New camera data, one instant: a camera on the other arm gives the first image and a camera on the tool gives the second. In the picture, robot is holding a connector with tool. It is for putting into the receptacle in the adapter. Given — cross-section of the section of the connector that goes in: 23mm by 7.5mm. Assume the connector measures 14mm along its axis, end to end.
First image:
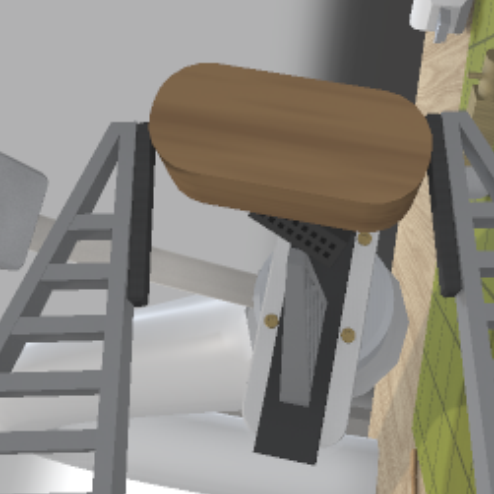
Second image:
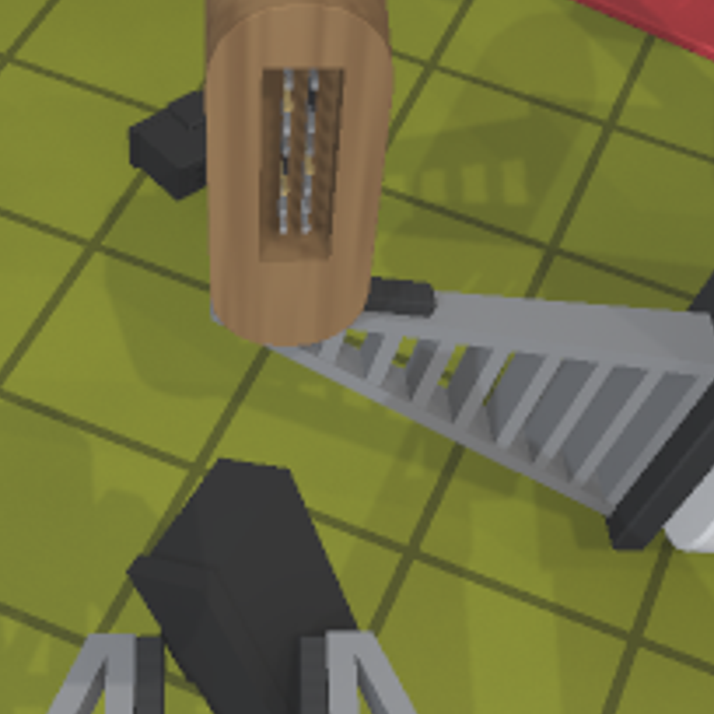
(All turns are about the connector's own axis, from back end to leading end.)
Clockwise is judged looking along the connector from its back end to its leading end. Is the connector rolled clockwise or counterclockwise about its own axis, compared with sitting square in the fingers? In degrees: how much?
counterclockwise, 24°

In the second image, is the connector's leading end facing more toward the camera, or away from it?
away
